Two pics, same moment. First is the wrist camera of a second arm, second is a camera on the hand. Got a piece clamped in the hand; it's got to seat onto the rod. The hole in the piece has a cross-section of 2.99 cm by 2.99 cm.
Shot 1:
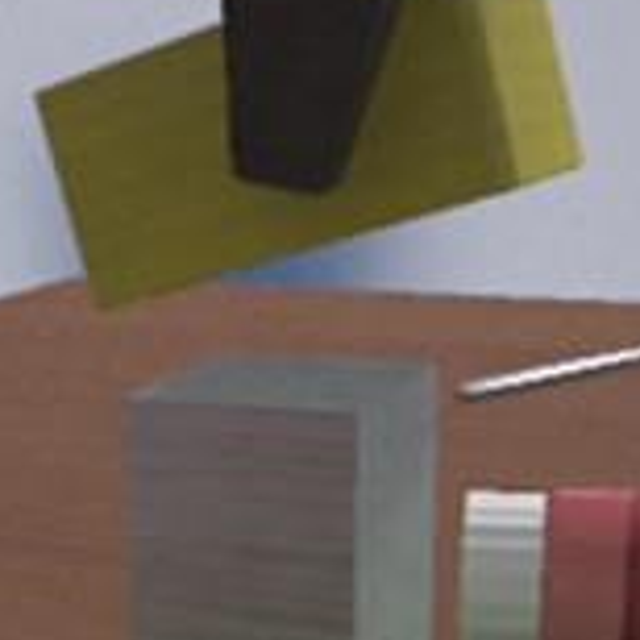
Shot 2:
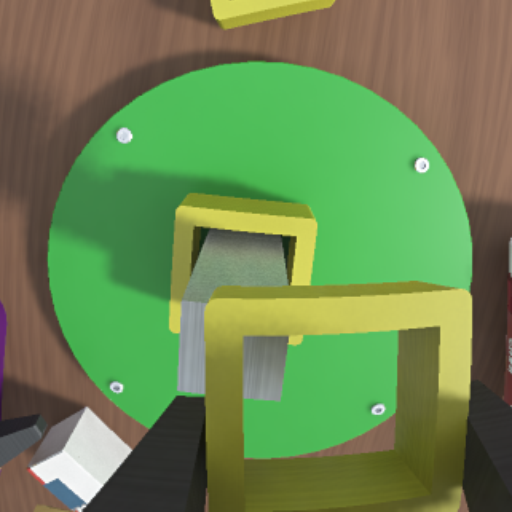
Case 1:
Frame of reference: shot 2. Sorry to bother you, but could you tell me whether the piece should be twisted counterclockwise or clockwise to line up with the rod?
Clockwise
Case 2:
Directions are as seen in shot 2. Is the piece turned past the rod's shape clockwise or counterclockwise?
counterclockwise
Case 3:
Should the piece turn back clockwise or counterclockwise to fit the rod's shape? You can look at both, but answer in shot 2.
clockwise
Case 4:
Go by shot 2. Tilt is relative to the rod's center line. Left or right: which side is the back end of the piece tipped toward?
Right
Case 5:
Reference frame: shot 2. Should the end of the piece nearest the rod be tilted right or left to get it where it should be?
right
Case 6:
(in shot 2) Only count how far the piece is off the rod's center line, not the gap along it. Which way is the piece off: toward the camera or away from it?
Away from the camera, 3 mm.
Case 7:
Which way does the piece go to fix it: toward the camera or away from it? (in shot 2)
Toward the camera, 3 mm.
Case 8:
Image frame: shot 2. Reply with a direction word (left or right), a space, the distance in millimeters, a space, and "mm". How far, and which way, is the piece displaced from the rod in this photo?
right 17 mm
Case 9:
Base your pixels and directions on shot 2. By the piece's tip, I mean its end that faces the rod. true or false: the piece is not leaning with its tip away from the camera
false
